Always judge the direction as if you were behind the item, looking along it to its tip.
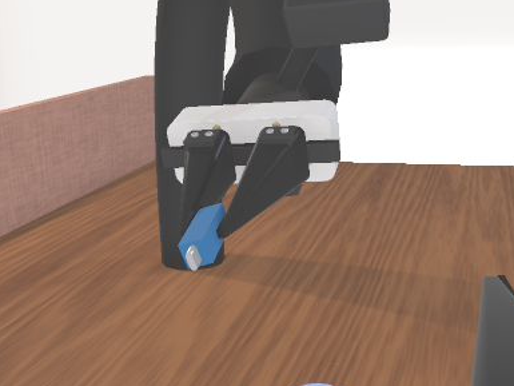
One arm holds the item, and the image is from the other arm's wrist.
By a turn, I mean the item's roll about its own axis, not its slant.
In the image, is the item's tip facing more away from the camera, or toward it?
Toward

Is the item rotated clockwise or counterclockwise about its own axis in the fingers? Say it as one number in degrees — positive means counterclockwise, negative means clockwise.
-13

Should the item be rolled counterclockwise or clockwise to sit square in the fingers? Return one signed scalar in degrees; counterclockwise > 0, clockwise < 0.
13
